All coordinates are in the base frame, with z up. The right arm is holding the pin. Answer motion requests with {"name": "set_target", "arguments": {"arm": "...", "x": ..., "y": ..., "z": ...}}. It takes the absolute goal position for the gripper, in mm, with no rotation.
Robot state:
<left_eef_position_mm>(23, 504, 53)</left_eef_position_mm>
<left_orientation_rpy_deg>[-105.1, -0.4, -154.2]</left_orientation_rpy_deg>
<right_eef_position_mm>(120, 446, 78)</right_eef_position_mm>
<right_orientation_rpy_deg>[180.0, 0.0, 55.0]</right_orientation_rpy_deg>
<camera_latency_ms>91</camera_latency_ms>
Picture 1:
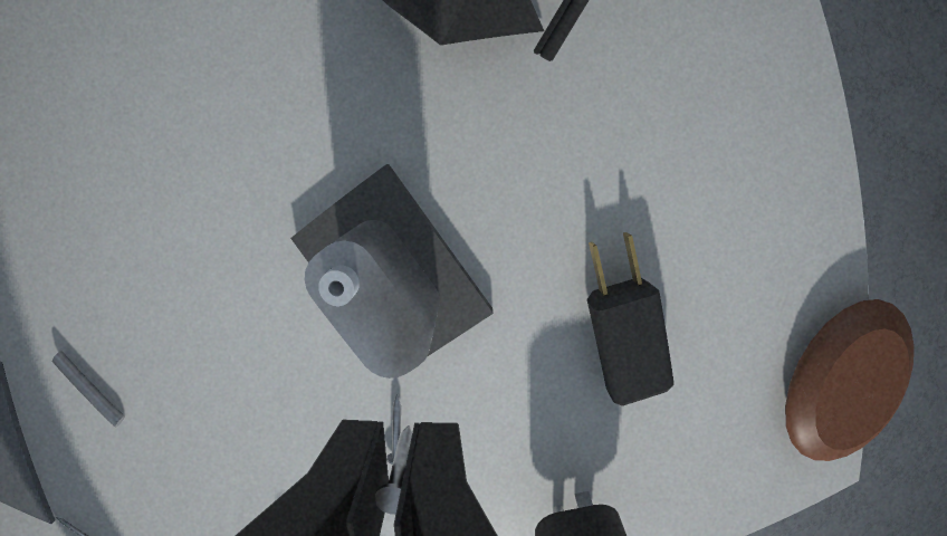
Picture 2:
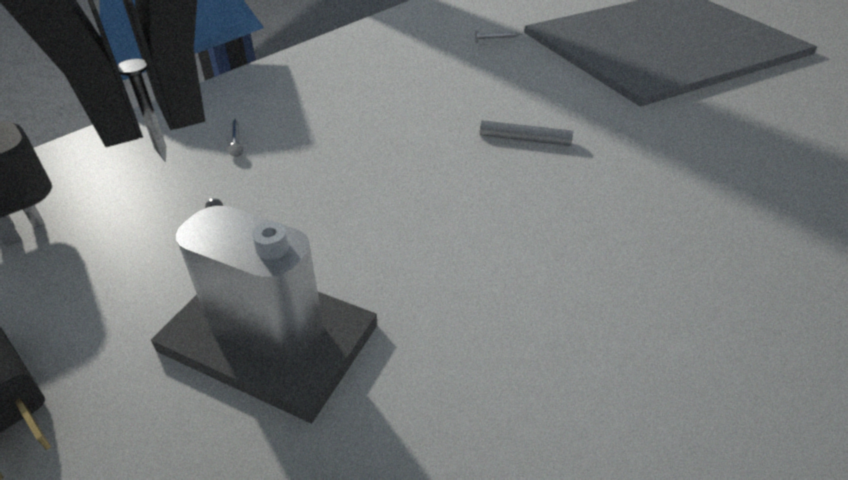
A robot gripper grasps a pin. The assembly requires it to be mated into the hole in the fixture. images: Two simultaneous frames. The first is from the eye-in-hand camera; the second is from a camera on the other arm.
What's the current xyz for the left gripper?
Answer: (23, 504, 53)
